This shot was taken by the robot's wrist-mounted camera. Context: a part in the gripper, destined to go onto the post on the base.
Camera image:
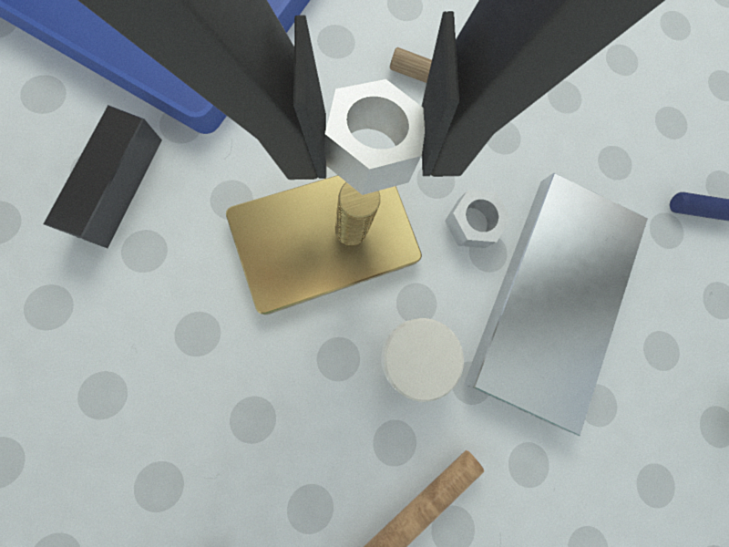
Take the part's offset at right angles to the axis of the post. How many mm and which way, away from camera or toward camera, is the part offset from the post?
4 mm away from the camera.
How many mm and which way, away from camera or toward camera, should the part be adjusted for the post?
4 mm toward the camera.
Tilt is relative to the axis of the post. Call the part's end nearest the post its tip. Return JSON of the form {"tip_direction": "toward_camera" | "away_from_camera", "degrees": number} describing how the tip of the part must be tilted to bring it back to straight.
{"tip_direction": "away_from_camera", "degrees": 9}
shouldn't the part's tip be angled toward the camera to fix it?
no
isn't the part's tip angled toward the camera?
yes
